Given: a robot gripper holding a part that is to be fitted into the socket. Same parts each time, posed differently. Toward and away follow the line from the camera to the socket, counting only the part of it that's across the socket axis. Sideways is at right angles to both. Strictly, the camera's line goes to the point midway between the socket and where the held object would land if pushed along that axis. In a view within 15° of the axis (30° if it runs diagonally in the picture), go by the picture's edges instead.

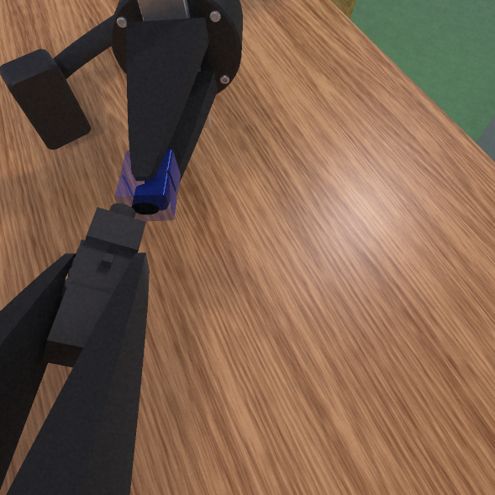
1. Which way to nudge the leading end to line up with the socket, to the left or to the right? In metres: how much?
0.007 m right
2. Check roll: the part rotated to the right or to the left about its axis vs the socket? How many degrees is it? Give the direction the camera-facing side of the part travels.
28.5° right
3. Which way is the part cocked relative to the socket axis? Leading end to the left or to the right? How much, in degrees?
3.3° right

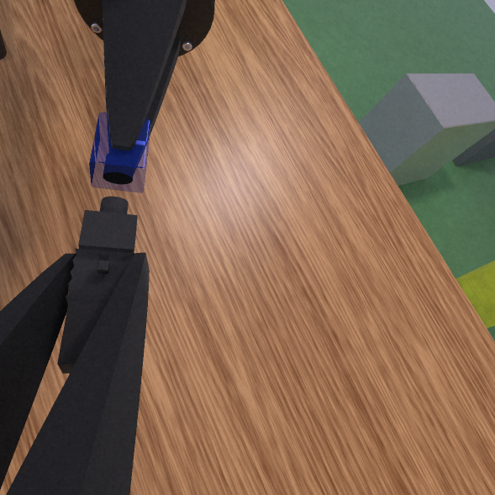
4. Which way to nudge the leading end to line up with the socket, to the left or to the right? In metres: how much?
0.000 m
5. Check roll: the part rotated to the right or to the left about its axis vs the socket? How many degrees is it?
0.0°
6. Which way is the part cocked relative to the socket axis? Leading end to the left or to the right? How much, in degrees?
0.1° left

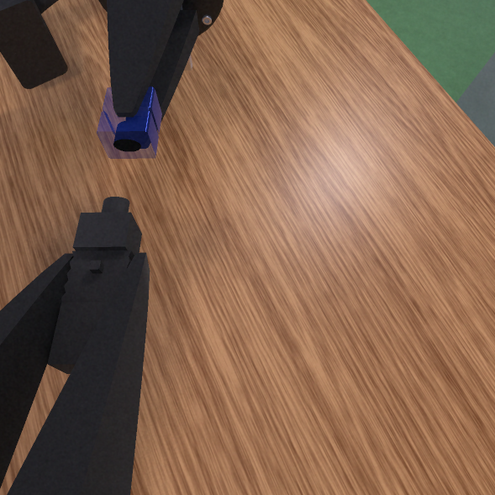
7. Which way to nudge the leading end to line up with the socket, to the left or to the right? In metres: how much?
0.000 m
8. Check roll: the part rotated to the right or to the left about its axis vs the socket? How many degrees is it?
0.0°
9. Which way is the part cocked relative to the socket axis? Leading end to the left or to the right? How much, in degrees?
0.0°

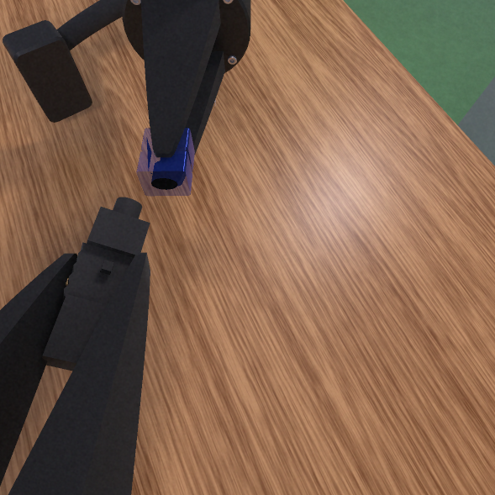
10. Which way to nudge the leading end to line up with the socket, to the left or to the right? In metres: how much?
0.011 m right
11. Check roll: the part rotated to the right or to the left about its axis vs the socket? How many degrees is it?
25.3° right
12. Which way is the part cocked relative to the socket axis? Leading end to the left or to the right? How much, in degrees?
7.4° right

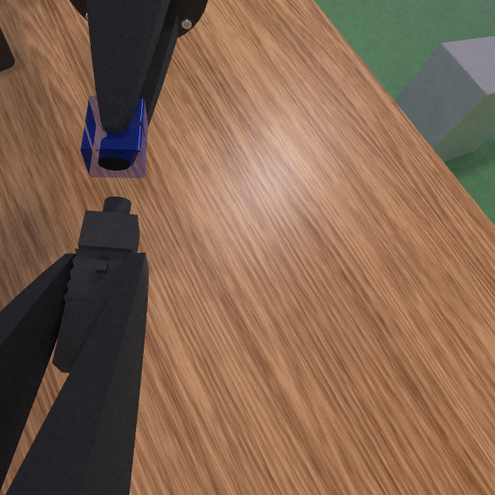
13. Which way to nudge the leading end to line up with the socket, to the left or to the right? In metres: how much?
0.003 m left
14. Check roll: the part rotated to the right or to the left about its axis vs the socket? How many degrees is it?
2.8° right
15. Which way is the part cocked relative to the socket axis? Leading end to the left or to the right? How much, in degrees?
3.8° right

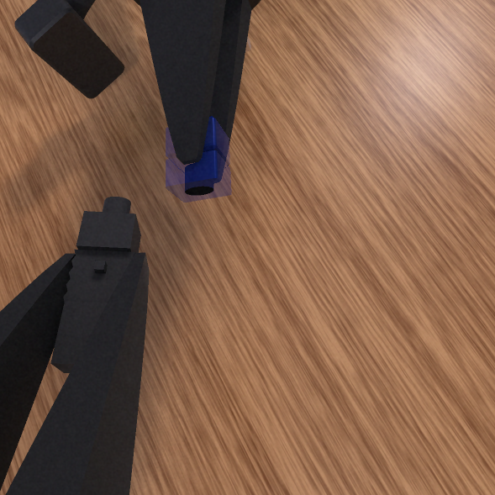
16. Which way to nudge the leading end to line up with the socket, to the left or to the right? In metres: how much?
0.027 m right
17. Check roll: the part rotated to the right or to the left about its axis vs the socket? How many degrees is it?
22.1° right
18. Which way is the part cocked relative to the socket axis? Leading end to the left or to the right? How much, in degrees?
5.7° right
